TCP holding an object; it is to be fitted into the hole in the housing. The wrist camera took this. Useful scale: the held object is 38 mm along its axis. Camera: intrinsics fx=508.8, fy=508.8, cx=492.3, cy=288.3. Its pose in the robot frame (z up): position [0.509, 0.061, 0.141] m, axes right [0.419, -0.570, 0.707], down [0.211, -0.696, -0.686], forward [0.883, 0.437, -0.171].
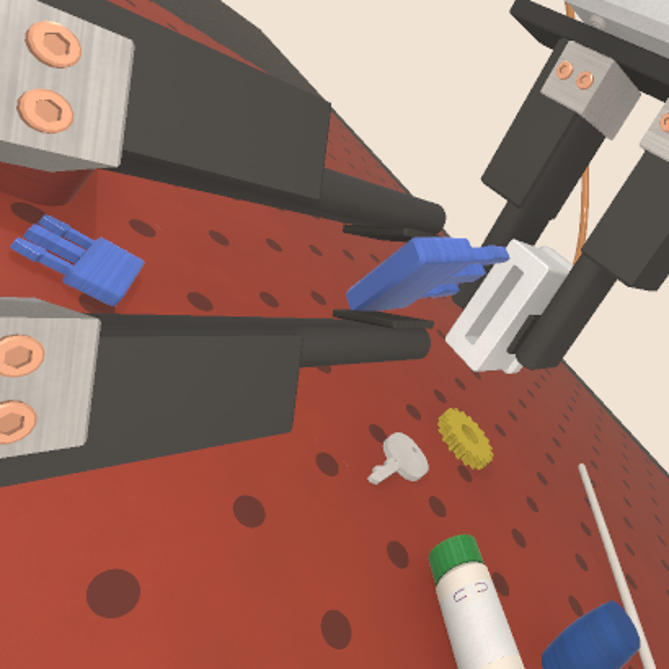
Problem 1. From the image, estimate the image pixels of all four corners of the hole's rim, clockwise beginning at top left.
(514, 264), (524, 272), (472, 346), (463, 337)
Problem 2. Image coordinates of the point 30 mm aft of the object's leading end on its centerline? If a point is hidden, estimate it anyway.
(403, 276)
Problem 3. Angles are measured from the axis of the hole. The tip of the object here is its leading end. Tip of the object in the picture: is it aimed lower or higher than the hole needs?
higher
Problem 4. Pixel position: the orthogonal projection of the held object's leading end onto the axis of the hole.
(484, 304)
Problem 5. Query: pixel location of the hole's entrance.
(493, 305)
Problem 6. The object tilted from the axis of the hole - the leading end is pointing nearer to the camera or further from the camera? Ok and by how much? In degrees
Nearer, 5 degrees
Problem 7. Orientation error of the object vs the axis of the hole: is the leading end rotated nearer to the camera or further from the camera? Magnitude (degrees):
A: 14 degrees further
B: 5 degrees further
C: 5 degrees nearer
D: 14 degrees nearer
C
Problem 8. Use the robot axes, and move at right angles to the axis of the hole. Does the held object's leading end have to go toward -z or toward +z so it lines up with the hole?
-z
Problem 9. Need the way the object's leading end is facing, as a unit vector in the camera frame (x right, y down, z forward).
[0.62, -0.07, 0.78]
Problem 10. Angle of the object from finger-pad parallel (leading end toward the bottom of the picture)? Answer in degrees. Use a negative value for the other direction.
-8
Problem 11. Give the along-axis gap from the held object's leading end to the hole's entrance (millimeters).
5 mm
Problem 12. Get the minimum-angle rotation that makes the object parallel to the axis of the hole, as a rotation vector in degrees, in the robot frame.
[0, 11, -2]
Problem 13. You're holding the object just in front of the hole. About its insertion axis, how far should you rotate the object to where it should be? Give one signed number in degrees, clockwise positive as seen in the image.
-29°
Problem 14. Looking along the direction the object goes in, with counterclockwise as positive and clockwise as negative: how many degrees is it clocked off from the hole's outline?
-29°
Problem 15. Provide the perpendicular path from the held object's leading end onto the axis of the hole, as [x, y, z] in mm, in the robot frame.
[0.8, -9.2, -5.0]
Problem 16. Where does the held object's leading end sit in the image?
(478, 271)
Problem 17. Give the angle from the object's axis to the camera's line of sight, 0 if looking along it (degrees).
40 degrees
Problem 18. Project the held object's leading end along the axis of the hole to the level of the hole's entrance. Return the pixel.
(486, 273)
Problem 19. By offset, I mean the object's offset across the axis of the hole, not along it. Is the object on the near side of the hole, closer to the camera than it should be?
No
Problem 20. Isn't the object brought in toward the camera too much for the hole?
No
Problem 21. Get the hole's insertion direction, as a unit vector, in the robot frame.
[0.99, 0.00, 0.16]
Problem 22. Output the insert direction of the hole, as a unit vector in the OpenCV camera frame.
[0.53, 0.10, 0.84]
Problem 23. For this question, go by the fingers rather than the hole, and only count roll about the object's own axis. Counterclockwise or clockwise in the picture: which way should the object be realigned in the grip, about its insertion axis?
clockwise
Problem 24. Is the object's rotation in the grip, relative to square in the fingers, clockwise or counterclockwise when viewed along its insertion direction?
Counterclockwise
